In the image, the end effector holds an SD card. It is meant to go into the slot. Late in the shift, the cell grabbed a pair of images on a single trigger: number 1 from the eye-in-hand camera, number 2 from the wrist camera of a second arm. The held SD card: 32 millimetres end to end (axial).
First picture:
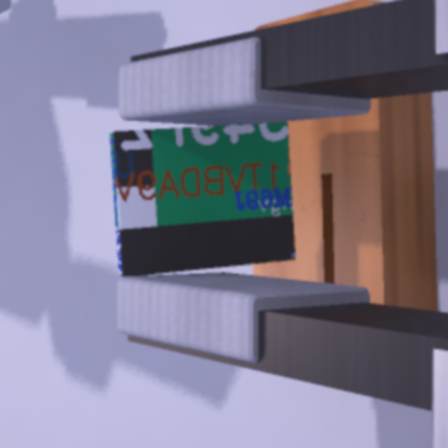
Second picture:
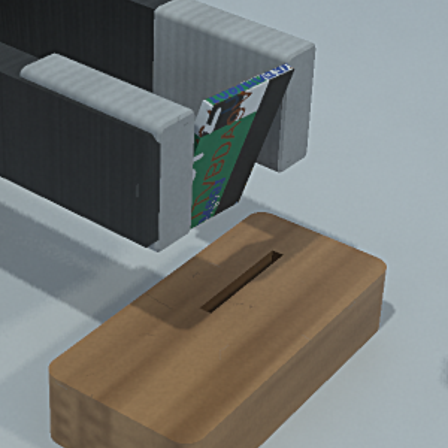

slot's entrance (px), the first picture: (328, 239)
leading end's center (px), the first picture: (289, 190)
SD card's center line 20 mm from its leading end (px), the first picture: (183, 199)
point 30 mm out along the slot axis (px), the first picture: (205, 241)
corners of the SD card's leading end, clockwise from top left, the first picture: (282, 122), (288, 121), (296, 260), (290, 259)
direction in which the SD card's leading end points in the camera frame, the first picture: [0.96, -0.07, 0.27]
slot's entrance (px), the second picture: (242, 280)
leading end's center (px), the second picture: (195, 221)
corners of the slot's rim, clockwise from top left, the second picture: (199, 308), (272, 250), (283, 254), (210, 313)
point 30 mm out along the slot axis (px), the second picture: (251, 145)
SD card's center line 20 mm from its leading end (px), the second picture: (229, 137)
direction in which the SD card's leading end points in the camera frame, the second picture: [-0.33, 0.76, 0.56]
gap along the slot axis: 15.6 mm
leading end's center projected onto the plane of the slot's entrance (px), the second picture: (192, 290)
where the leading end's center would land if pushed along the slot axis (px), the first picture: (350, 191)
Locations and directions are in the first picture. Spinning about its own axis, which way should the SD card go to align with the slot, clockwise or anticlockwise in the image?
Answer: It should go anticlockwise.
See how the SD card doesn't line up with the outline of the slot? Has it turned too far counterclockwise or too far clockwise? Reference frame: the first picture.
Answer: clockwise
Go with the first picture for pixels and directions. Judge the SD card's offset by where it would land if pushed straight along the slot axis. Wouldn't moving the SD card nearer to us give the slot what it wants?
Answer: No
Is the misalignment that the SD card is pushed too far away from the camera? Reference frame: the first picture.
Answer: No
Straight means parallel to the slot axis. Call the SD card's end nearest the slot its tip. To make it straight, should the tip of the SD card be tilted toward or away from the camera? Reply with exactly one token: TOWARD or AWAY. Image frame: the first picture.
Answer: AWAY
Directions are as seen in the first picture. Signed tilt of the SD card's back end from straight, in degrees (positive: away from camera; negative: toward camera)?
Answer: +16.2°
